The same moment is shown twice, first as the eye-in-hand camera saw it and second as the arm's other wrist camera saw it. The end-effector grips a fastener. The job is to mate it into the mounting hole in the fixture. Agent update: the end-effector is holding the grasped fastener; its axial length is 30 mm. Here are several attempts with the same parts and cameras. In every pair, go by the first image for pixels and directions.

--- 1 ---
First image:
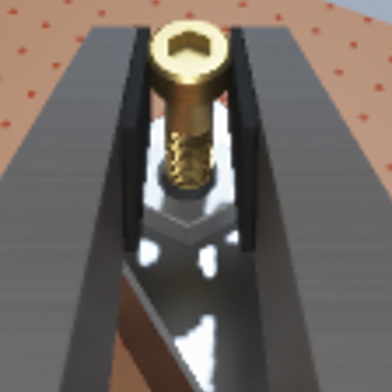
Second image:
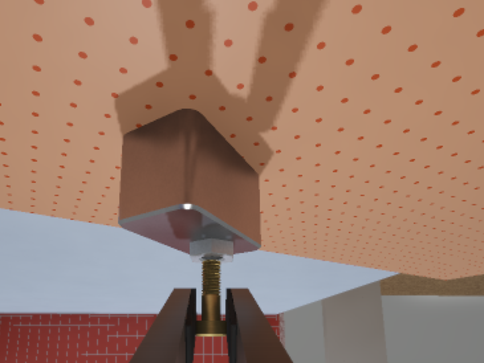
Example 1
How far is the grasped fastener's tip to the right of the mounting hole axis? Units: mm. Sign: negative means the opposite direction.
0.2
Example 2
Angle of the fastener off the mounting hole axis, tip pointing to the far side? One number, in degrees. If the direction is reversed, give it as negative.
0
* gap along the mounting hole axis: 1.0 mm

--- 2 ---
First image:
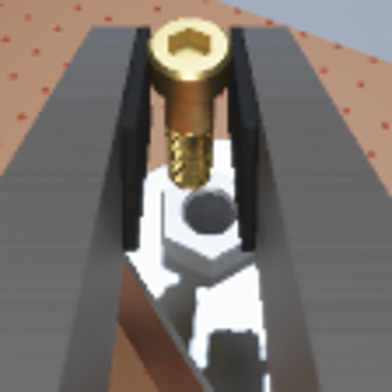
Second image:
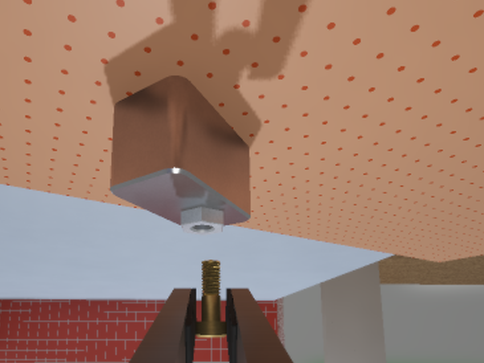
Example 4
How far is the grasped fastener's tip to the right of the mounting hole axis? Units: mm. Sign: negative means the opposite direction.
-3.5
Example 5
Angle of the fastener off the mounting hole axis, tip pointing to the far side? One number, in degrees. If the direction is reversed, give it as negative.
0
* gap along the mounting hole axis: 14.8 mm

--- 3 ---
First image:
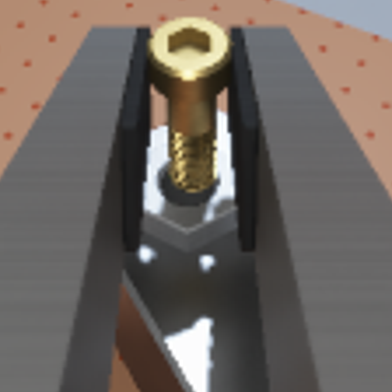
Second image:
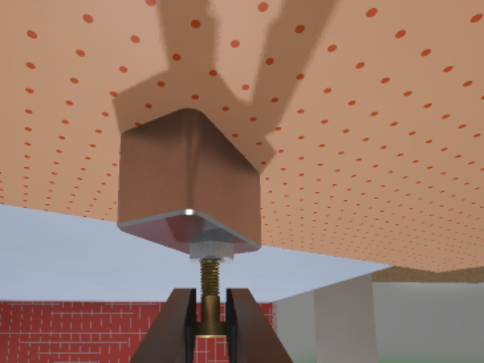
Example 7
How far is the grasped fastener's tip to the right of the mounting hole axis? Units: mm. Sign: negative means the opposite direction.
0.9
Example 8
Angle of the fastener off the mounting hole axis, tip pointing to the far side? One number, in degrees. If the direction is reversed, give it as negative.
0
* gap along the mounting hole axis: 0.2 mm

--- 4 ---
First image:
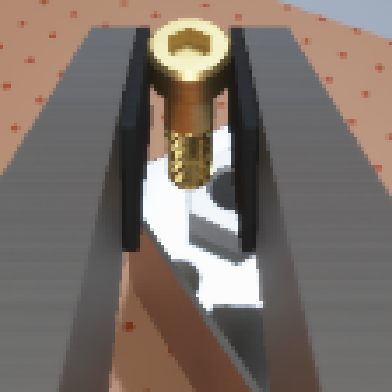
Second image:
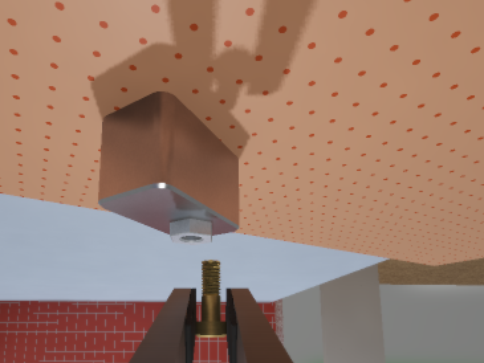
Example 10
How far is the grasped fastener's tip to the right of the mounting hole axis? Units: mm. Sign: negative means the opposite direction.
-8.1
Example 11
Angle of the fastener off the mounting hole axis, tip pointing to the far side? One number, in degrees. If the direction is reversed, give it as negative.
0
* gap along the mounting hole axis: 10.8 mm

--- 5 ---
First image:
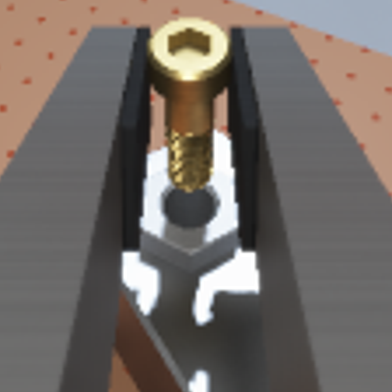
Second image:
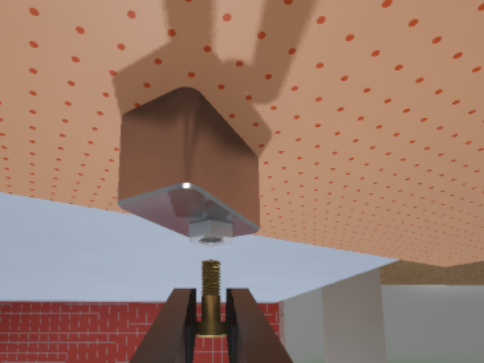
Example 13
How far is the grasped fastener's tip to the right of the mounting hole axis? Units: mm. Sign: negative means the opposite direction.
0.0
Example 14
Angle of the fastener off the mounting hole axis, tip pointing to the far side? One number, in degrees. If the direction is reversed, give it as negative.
0
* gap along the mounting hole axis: 8.6 mm

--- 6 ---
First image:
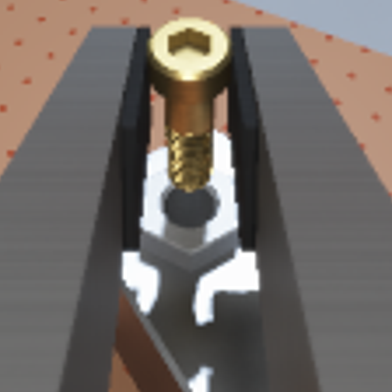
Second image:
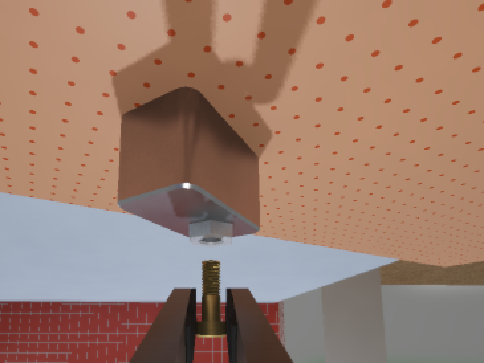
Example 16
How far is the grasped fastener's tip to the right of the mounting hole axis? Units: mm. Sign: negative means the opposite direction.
0.0
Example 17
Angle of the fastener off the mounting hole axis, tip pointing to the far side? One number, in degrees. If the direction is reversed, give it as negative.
0
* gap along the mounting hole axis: 8.5 mm
